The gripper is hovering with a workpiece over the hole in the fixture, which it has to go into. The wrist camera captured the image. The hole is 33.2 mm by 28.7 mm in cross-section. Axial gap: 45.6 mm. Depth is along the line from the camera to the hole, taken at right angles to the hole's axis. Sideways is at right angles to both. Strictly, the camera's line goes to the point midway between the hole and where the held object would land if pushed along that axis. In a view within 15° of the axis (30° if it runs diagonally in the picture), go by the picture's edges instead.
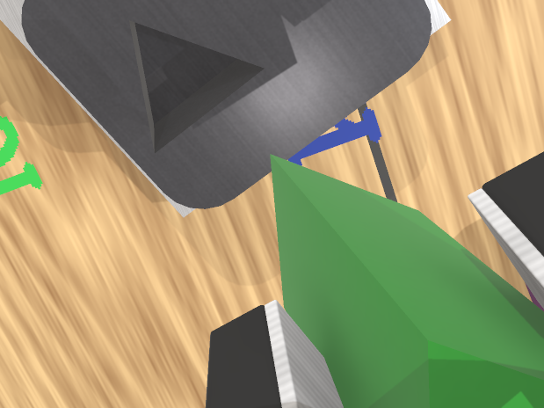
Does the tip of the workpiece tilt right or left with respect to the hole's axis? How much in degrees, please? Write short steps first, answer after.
Tip at (324, 225)
30 mm back along its center line: (420, 341)
If it were straight, that would be at (396, 358)
The difference has a component of 27.8 px right
At about 8.82 px/mm, that's 27.8 / 8.82 = 3.2 mm
Its tail end leans asin(3.2 / 30) = 6° that way, so its tip points left
=> Left, 6°
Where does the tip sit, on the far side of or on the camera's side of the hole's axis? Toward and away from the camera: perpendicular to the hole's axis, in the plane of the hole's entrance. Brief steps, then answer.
Tip at (324, 225), hole at (182, 82)
Gap along the axis ≈ 45.6 mm
Pushed straight in, it lands at (270, 126)
Its miss has a component of 72.1 px away from the camera
Scale that way ≈ 4.0 px/mm
Offset = 72.1 / 4.0 = 18.0 mm
=> Far side
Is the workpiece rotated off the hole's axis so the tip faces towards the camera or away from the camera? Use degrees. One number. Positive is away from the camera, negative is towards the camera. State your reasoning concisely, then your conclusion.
Tip at (324, 225)
30 mm back along its center line: (420, 341)
If it were straight, that would be at (396, 358)
The difference has a component of 8.6 px towards the camera
At about 6.96 px/mm, that's 8.6 / 6.96 = 1.2 mm
Its tail end leans asin(1.2 / 30) = 2° that way, so its tip points away from the camera
=> 2
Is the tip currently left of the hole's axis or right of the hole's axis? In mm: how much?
Right, 15.5 mm
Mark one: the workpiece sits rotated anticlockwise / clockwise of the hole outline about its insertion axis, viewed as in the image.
clockwise
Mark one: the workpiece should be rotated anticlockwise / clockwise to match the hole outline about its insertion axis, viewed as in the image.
anticlockwise
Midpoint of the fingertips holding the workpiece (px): (403, 298)
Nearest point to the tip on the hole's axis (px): (197, 164)
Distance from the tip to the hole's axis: 23.8 mm
